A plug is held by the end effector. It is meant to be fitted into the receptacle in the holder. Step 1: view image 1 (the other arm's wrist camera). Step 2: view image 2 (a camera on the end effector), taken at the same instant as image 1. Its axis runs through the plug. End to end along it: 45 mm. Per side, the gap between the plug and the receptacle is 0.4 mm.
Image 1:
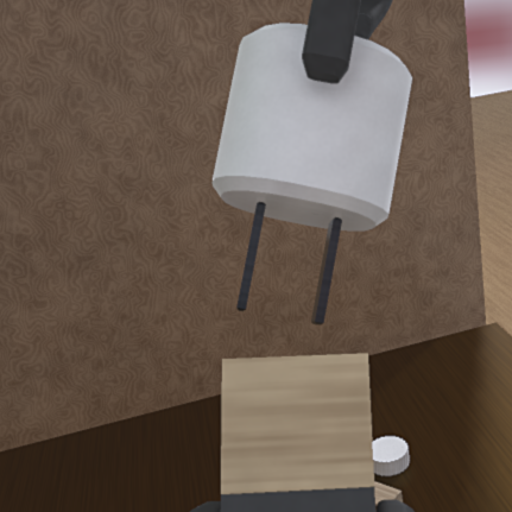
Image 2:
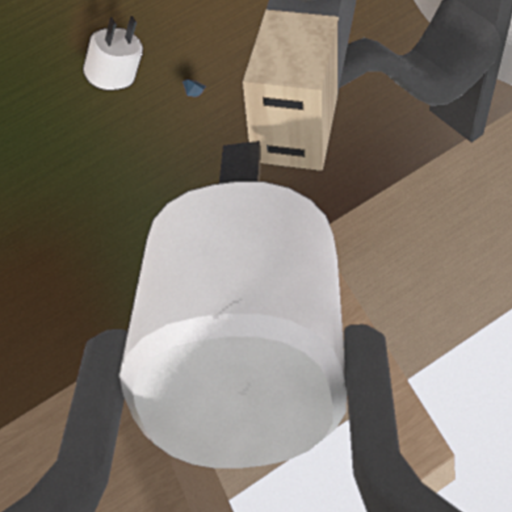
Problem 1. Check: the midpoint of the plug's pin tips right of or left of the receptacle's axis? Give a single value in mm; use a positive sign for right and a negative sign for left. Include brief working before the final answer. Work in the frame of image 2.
Tip at (249, 173), receptacle at (284, 128)
Gap along the axis ≈ 8.6 mm
Pushed straight in, it lands at (259, 136)
Its miss has a component of 21.9 px left
Scale that way ≈ 5.59 px/mm
Offset = 21.9 / 5.59 = 3.9 mm
Answer: -3.9
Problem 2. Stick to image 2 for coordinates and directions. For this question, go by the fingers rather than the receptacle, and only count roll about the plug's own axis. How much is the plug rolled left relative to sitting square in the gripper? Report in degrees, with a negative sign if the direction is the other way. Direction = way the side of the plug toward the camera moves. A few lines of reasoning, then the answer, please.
Across its tip, its midline runs from (231, 176) to (267, 171)
Square in the fingers, that would run from (230, 174) to (267, 173)
So it's rolled about 8° left
Answer: 8
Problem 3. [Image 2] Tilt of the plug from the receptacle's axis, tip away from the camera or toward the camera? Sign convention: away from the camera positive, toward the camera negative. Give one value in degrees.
14
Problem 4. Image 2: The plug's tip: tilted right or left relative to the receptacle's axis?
Left
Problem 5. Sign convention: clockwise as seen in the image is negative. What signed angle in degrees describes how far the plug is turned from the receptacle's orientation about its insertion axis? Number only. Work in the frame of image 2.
8
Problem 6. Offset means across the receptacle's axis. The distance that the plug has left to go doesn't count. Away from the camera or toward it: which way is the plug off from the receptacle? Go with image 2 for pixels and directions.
away
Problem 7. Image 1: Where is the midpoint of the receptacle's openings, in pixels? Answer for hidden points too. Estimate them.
(297, 363)
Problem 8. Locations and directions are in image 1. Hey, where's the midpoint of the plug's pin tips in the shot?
(279, 317)
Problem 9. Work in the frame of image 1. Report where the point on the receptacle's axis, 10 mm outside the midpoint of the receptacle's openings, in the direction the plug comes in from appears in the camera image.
(296, 301)
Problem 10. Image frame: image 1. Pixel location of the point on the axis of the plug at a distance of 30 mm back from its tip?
(311, 143)
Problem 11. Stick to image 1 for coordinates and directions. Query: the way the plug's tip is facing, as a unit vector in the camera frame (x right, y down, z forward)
[-0.17, 0.98, -0.11]
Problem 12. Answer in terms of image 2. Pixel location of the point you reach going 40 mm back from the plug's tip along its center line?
(237, 372)
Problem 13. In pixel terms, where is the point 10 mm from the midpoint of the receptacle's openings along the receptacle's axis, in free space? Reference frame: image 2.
(273, 172)
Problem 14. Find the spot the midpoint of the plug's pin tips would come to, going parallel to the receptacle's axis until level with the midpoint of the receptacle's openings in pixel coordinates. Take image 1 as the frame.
(279, 369)
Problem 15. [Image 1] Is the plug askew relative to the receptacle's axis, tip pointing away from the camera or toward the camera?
Away
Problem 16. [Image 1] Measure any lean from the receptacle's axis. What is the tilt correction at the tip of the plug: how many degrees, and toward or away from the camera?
12° toward the camera
